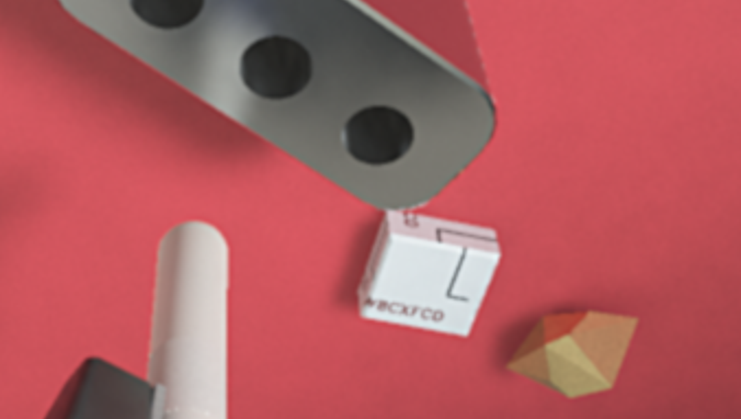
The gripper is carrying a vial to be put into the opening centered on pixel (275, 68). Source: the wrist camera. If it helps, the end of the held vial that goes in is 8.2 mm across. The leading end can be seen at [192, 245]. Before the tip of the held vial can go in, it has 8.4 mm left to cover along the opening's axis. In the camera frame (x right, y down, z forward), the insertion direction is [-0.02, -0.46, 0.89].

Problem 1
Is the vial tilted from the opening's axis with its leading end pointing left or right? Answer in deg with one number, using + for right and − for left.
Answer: -3
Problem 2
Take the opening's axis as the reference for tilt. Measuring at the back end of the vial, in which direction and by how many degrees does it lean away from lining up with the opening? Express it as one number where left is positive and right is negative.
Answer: -3°
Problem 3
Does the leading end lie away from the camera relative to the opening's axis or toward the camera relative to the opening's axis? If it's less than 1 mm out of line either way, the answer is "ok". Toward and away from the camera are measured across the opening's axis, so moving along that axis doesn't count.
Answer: away
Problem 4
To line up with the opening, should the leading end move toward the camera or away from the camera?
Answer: toward
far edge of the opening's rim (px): [273, 99]
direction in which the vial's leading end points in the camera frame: [-0.07, -0.46, 0.89]
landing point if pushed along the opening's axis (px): [197, 202]
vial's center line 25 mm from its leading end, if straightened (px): [174, 404]
